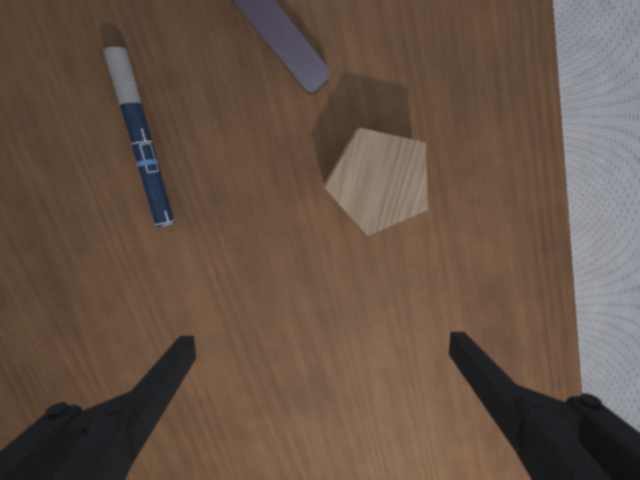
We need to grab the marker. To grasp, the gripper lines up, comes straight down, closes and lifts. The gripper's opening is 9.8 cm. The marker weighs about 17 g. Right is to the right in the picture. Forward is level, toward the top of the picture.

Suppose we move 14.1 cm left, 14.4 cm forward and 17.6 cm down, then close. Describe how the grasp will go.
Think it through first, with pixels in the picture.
Open fingertips: (77, 63) and (202, 62)
Their height above the table: 0.6 cm
Way in: clear.
The fingers overlap it by 1.0 cm from their tips.
Width at the pads: 1.6 cm
Once gripped, the pads press on it head-on.
Weight: about 17 g
Center of mass: (141, 142), 6.1 cm horizontally from the middle of where it's gripped
The pads can hold that.
Answer: It's held firmly, and lifts cleanly.
